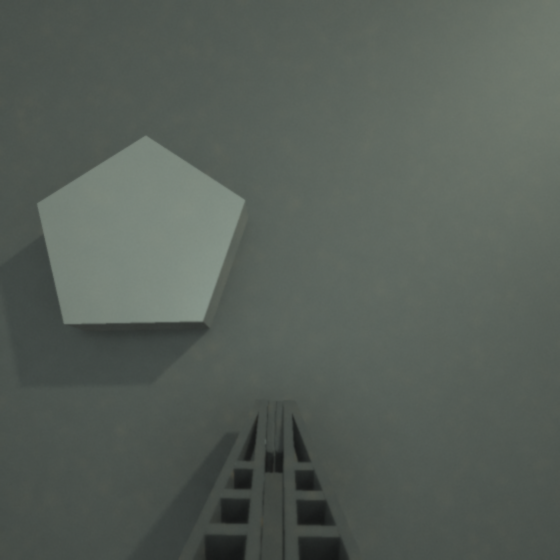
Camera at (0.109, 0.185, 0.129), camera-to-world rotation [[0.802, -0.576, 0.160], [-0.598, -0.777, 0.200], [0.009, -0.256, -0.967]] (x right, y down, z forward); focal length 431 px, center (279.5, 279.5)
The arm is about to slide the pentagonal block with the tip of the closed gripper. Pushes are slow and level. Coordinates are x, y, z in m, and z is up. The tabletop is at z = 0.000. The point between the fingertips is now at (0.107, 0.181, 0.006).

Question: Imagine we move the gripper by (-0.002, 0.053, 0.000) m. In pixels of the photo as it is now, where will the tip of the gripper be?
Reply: (165, 267)

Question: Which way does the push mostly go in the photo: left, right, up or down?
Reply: up

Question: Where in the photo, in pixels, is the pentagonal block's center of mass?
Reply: (146, 241)

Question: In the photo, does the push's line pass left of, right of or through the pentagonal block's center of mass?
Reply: Through it

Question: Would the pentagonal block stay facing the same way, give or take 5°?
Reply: Yes

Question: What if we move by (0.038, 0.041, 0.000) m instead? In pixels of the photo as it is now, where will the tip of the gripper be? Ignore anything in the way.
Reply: (296, 221)

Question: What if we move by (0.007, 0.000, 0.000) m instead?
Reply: (296, 394)

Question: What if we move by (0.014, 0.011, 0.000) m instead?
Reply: (290, 348)
